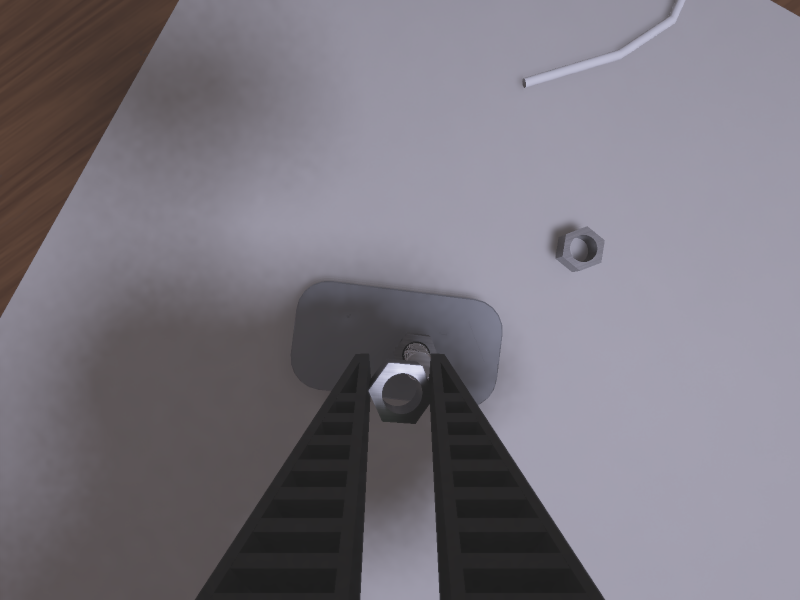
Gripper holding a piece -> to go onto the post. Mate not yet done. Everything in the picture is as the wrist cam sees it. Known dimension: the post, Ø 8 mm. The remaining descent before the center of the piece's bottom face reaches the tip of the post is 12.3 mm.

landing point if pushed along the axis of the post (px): x=398, y=377
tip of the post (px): x=419, y=366
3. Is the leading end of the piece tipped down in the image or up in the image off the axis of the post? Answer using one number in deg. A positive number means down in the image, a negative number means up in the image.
0
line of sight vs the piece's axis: 14°
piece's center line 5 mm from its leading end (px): x=401, y=391
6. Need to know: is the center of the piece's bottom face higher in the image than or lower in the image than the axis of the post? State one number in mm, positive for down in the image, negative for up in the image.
2.8
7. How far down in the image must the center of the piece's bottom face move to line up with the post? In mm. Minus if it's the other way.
-2.8
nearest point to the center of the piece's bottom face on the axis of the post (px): x=421, y=374
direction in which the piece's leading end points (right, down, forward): [-0.14, -0.01, 0.99]
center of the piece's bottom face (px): x=397, y=386
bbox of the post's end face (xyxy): [404, 352, 434, 381]
